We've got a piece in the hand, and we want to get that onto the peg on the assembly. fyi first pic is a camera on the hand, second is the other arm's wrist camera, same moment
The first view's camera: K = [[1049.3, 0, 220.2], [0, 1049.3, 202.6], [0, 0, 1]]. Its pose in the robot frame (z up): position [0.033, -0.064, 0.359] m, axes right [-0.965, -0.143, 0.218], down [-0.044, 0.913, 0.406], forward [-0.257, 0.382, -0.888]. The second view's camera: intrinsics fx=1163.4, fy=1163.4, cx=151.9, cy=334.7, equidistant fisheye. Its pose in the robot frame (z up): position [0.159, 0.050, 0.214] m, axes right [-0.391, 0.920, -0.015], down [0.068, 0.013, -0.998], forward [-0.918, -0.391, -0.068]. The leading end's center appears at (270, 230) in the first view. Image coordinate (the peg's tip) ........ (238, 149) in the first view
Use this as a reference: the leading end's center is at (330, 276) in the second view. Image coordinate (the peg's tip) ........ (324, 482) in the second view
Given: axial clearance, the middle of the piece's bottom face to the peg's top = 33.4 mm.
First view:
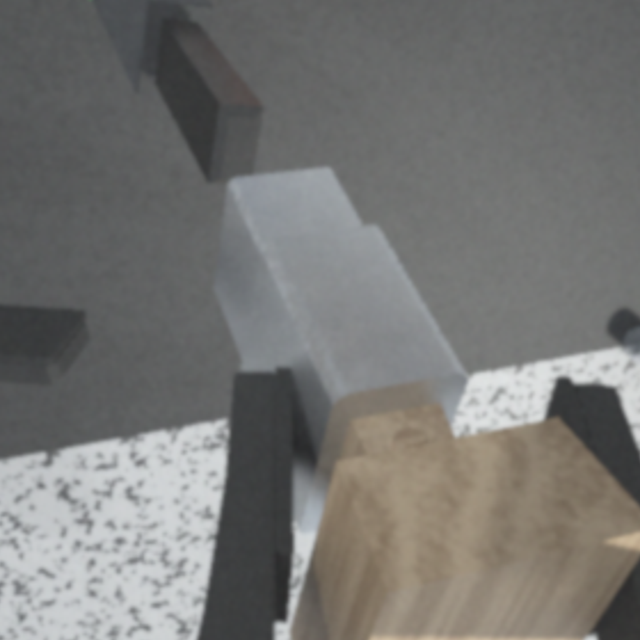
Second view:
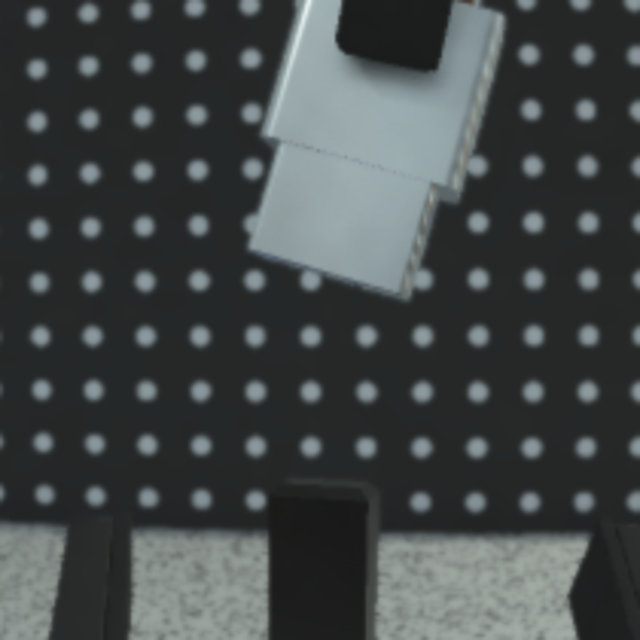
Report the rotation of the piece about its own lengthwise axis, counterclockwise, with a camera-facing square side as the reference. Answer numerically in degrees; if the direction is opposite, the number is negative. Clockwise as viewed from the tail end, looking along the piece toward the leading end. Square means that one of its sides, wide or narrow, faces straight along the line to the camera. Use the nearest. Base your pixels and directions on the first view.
-26
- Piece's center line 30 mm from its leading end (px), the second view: (383, 96)

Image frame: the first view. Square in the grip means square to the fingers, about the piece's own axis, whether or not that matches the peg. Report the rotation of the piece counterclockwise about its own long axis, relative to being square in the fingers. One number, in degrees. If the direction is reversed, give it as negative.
-5
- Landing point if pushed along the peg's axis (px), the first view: (225, 156)

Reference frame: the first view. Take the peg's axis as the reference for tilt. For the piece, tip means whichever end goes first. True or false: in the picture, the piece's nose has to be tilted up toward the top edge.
False

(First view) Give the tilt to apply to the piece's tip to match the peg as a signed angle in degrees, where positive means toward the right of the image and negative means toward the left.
+4°

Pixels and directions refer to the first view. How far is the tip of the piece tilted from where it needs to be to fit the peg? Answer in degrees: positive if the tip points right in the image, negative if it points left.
-4°

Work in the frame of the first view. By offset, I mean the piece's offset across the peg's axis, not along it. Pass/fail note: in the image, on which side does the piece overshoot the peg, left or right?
Left
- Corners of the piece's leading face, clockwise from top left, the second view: (245, 249), (403, 297), (409, 301), (264, 258)
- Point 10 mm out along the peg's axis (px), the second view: (325, 421)
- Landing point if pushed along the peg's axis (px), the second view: (330, 485)

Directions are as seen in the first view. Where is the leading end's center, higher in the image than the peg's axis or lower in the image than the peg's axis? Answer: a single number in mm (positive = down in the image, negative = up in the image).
1.2
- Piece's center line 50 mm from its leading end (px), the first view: (393, 486)

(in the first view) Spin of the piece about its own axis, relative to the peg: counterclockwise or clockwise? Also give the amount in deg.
Counterclockwise, 7°
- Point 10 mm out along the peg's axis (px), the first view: (250, 168)

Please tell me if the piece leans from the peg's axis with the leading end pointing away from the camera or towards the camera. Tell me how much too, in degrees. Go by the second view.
Towards, 3°

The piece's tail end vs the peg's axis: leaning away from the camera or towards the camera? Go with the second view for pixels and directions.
Away
